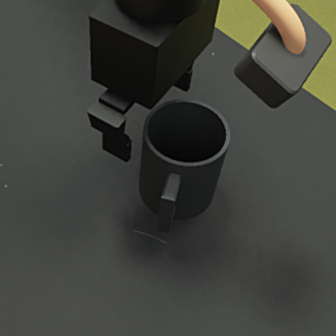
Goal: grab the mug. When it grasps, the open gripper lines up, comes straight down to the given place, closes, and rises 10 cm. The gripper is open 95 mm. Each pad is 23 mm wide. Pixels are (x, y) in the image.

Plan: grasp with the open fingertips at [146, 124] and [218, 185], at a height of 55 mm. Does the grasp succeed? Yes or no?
Yes
